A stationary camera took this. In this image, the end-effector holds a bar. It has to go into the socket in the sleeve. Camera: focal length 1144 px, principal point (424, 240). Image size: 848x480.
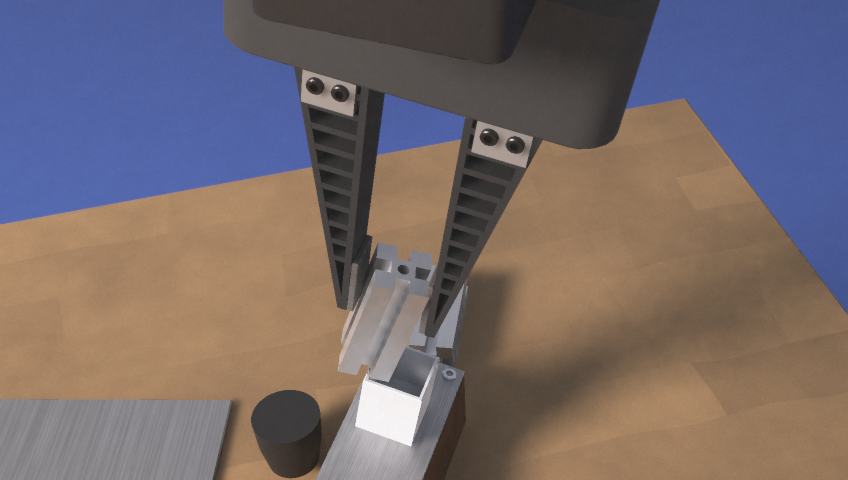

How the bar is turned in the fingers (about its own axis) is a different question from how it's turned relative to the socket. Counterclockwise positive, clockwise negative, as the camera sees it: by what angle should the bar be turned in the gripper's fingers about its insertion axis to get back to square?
-14.8°

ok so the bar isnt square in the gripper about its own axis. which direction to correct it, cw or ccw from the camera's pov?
cw

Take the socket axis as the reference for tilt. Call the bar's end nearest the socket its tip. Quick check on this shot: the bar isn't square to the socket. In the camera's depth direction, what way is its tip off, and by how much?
Away from the camera, 3.4°

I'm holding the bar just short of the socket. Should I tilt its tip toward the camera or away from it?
Toward the camera.

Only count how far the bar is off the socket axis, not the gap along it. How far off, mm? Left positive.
15.0 mm

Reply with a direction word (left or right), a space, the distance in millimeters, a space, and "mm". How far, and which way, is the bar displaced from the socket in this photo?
left 15.0 mm

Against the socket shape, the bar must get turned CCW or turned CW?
CW

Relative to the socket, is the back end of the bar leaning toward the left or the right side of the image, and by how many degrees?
Toward the right side, 8.5 degrees

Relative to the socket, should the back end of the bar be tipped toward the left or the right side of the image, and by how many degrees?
Toward the left side, 8.5 degrees

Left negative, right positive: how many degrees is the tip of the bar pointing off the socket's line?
-8.5°
